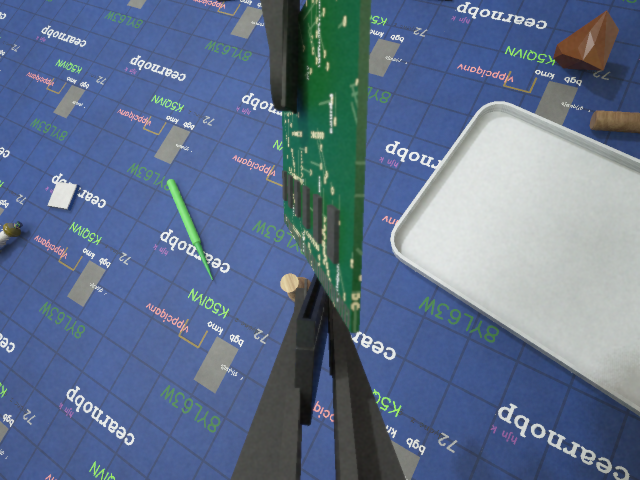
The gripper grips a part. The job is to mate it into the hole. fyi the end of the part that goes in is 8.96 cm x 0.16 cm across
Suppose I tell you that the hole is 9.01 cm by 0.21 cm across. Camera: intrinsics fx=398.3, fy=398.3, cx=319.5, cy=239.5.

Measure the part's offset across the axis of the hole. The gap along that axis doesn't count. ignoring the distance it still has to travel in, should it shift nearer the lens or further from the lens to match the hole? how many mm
further from the lens, 30.1 mm

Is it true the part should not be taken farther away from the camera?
No

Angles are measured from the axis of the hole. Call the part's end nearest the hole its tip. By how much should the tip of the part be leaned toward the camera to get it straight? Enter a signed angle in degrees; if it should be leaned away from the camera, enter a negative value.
3°

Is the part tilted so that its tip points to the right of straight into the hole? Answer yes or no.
yes

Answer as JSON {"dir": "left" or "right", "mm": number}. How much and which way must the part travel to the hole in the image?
{"dir": "right", "mm": 5.1}

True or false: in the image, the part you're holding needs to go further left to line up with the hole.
False

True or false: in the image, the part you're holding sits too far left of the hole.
True
